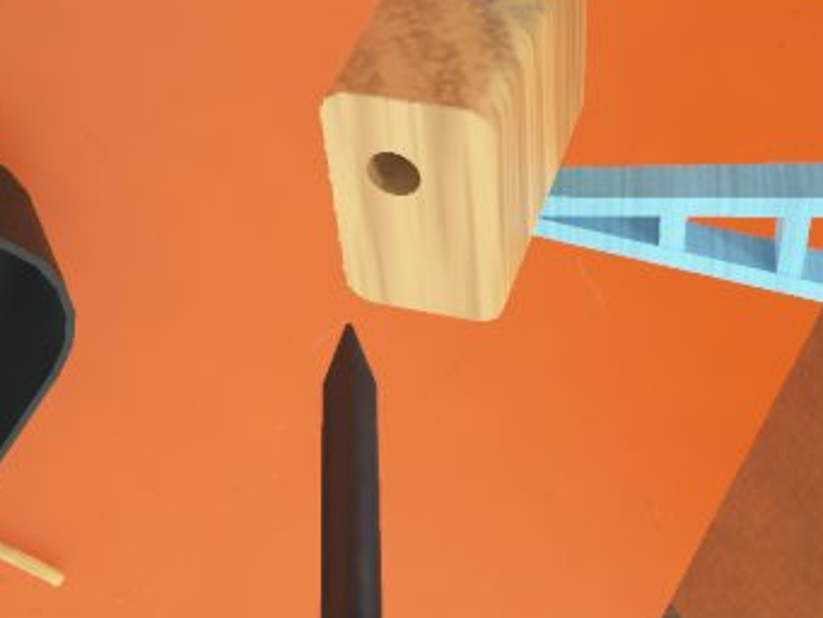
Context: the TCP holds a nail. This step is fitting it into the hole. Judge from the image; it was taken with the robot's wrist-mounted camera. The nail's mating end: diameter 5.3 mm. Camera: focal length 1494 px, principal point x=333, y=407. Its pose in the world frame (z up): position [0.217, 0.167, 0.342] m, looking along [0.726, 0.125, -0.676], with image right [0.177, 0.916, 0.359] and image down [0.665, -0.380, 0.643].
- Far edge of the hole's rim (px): x=385, y=191

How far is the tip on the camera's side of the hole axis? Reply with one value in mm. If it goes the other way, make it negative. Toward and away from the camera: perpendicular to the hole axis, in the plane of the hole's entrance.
+1.8

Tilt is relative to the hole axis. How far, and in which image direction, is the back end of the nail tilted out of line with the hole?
19° to the right

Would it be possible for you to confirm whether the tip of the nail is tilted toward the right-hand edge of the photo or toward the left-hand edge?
It is tilted toward the left-hand edge.

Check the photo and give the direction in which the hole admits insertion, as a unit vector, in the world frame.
[-0.02, 0.67, -0.74]
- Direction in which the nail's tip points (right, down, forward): [0.00, -0.77, 0.63]
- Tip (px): x=349, y=326
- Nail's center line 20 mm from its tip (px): x=350, y=488

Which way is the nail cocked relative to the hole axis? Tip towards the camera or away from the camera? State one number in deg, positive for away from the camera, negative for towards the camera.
+8

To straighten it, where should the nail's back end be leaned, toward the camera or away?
It should be leaned away from the camera.
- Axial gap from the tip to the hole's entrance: 23.1 mm
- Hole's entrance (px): x=393, y=174

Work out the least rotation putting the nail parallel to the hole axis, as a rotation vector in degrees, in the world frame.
[20, -1, -2]

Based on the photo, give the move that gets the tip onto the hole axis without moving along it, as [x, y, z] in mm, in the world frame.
[0.4, -2.4, -2.1]

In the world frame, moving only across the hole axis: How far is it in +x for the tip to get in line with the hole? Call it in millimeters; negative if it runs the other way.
+0.4
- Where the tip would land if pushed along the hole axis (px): x=420, y=173
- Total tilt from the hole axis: 20°
